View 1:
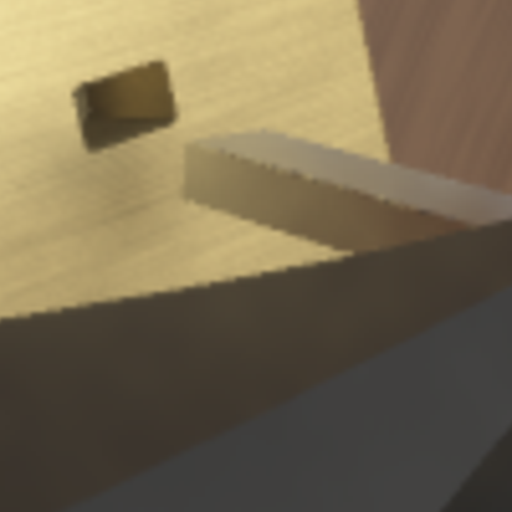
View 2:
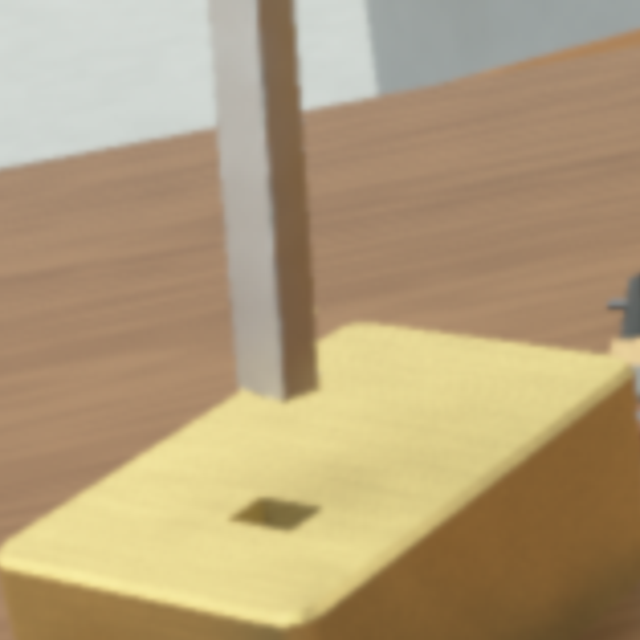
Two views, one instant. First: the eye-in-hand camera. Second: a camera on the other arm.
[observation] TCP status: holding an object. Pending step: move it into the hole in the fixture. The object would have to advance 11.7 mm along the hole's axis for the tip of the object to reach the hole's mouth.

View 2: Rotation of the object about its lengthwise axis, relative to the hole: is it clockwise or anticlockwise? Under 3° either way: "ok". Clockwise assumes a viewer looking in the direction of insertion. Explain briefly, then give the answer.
Across its tip, its midline runs from (260, 397) to (297, 386)
Matched to the hole, that would run from (264, 398) to (294, 385)
So it's rolled about 11° clockwise
So: Clockwise
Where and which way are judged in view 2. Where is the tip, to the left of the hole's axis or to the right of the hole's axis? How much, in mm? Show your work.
Tip at (279, 391), hole at (275, 513)
Gap along the axis ≈ 11.7 mm
Pushed straight in, it lands at (295, 491)
Its miss has a component of 23.6 px to the right
Scale that way ≈ 9.24 px/mm
Offset = 23.6 / 9.24 = 2.6 mm
So: Right, 2.6 mm
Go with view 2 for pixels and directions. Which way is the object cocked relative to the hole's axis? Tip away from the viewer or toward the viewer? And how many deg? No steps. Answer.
Toward, 4°
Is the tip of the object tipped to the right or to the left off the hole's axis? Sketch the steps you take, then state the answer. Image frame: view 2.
Tip at (279, 391)
30 mm back along its center line: (258, 106)
If it were straight, that would be at (232, 114)
The difference has a component of 27.5 px to the right
At about 9.91 px/mm, that's 27.5 / 9.91 = 2.8 mm
Its tail end leans asin(2.8 / 30) = 5° that way, so its tip points to the left
So: Left
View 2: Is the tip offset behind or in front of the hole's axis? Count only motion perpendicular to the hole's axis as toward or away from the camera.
Behind
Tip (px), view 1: (223, 163)
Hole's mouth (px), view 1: (126, 105)
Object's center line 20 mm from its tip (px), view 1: (361, 204)
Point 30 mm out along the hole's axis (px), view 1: (321, 115)
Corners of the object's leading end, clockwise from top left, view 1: (182, 140), (265, 127), (263, 185), (180, 200)
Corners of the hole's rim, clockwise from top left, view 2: (225, 520), (261, 495), (325, 507), (291, 532)
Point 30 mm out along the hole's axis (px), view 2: (229, 246)
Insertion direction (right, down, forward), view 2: [0.11, 0.84, 0.53]
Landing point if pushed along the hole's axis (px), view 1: (152, 157)
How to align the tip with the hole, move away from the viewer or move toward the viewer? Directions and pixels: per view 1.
Toward
